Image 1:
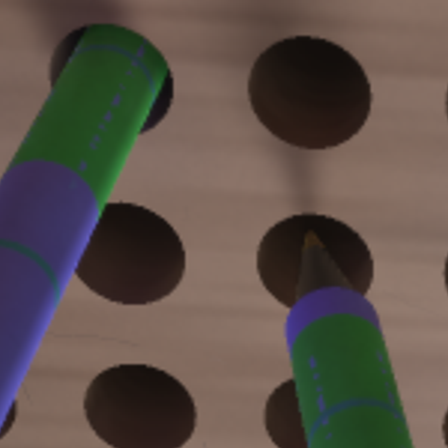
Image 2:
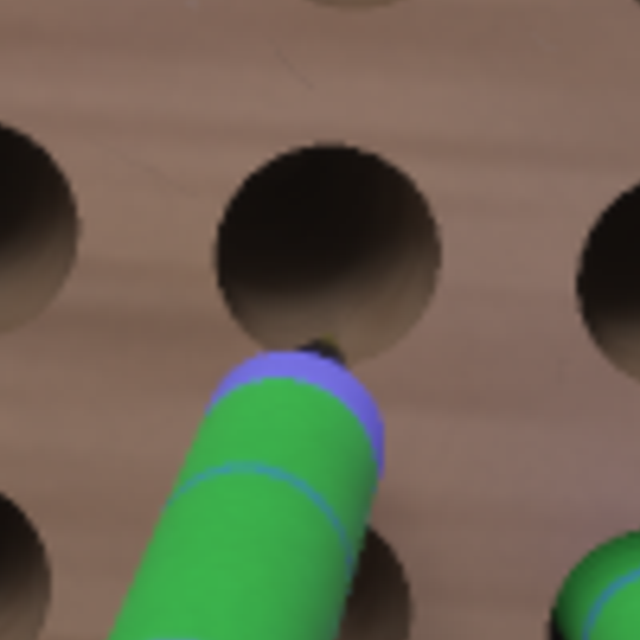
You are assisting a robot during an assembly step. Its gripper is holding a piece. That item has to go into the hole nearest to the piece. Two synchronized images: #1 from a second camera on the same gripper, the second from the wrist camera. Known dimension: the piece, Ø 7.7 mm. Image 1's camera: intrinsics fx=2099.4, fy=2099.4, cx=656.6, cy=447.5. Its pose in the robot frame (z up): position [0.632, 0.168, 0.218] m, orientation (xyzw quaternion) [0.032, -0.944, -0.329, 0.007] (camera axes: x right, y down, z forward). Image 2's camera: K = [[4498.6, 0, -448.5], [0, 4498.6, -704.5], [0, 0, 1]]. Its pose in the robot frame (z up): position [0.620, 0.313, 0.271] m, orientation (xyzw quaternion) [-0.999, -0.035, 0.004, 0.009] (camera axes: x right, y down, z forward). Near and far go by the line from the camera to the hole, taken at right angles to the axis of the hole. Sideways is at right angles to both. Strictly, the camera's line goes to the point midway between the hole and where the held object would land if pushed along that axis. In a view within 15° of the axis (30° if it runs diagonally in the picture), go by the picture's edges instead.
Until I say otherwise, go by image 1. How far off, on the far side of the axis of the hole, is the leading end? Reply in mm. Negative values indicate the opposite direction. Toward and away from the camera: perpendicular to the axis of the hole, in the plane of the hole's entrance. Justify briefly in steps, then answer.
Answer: Image 1: leading end at (310, 235), hole at (315, 265)
Image 2: leading end at (328, 342), hole at (327, 256)
Let g be the gap along the axis, d the offset away from image 1's camera, and s the offset to the right in image 1
s ≈ -1.1 mm
In image 1 it looks -2.5 mm out along the axis: 0.51 g + 0.86 d = -2.5
In image 2 it looks 3.4 mm out along the axis: 0.3 g - 0.61 d - 0.74 s = 3.4
Solving: g = 1.2 mm, d = -3.6 mm
=> -3.6
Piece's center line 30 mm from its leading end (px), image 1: (354, 419)
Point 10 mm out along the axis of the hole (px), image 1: (299, 322)
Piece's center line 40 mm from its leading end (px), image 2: (230, 619)
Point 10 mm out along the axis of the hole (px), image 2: (364, 315)
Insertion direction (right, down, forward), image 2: [0.01, -0.05, 1.00]
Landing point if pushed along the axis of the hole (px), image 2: (324, 335)
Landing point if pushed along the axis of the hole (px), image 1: (312, 228)

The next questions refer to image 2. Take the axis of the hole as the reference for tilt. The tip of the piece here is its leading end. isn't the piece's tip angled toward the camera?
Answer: no

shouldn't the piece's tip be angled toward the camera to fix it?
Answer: yes

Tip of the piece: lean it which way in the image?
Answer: Left

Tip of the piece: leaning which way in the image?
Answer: Right
